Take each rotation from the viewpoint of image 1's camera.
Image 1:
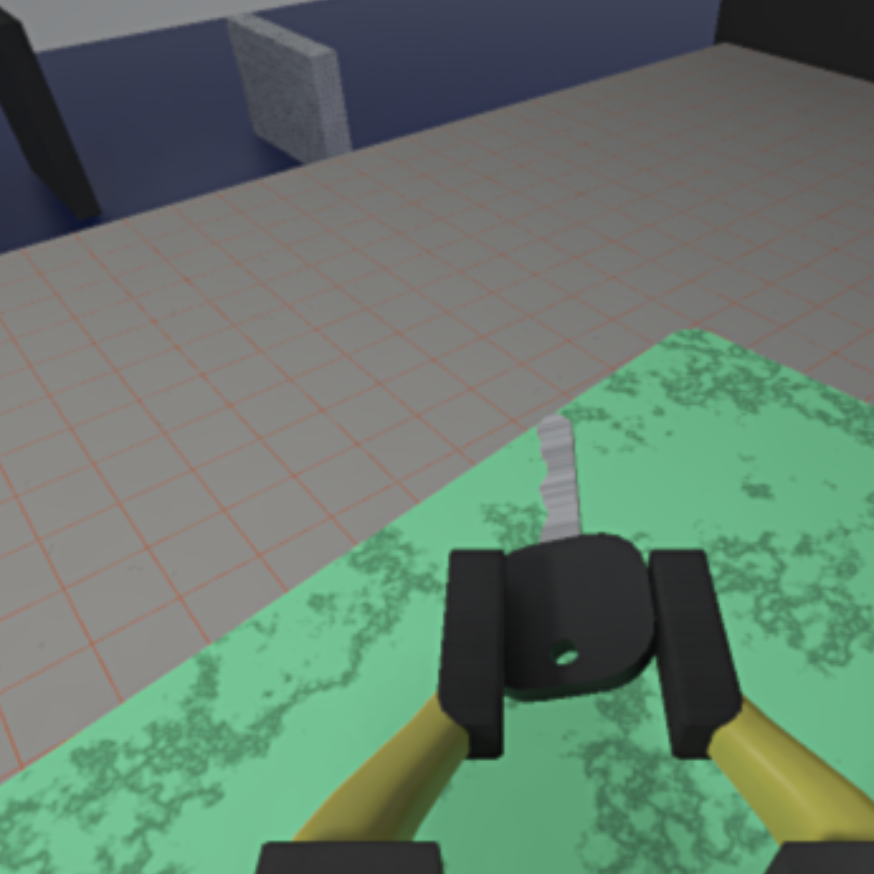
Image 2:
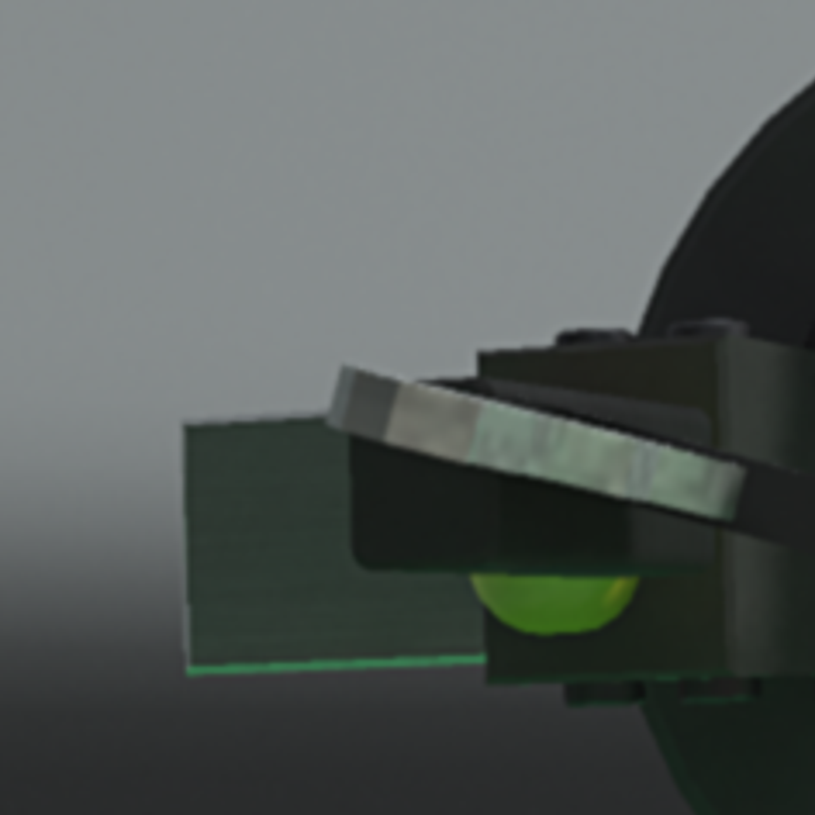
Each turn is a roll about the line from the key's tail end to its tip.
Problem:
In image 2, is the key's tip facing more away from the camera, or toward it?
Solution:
Toward
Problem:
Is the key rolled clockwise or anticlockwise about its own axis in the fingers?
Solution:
Anticlockwise
